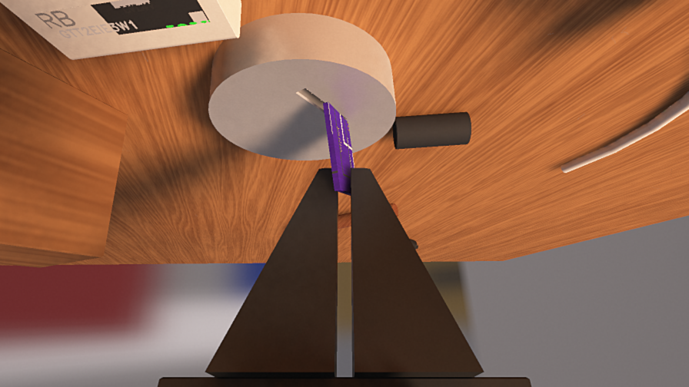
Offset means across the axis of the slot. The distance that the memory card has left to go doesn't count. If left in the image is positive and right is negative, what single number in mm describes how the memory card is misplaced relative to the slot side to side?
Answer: -5.1 mm

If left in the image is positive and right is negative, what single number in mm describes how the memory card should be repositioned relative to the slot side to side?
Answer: +5.1 mm

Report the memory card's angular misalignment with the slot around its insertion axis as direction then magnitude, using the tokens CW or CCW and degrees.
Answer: CW 16

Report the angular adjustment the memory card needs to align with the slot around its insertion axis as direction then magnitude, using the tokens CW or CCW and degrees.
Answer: CCW 16

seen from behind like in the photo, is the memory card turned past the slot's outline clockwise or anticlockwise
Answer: clockwise

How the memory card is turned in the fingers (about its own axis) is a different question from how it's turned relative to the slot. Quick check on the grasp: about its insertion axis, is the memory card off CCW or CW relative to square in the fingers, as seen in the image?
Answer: CCW

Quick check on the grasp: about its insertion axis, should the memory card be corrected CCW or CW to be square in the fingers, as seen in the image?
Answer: CW

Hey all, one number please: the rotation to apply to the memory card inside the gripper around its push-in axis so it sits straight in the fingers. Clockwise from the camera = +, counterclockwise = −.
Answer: 18°

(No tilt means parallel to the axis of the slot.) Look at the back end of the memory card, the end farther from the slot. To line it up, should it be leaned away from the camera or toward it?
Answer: Toward it

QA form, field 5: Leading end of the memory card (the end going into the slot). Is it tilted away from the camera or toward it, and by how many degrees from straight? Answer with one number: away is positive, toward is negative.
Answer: -11°

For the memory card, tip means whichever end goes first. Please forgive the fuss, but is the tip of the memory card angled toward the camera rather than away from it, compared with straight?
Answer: Yes

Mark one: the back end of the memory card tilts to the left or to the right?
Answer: right

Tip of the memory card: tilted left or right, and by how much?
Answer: Left by 5°

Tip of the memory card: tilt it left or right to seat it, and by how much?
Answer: Right by 5°
